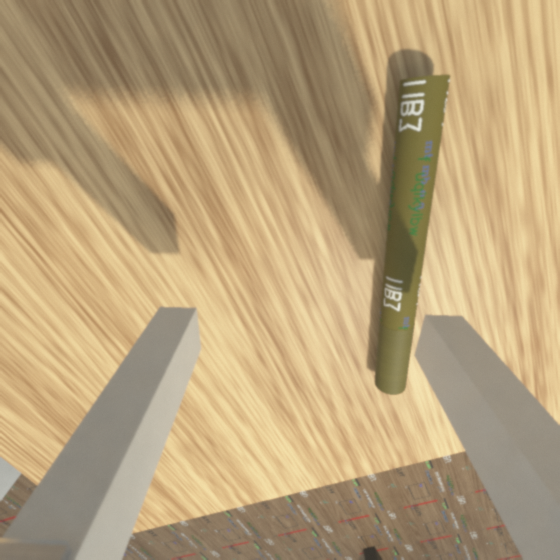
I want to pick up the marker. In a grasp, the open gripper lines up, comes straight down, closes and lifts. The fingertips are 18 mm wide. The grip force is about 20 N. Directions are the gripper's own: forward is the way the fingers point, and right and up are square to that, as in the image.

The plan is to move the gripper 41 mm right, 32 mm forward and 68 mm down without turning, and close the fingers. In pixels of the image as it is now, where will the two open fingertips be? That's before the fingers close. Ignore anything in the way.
(298, 398) and (444, 402)

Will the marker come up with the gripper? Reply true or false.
false
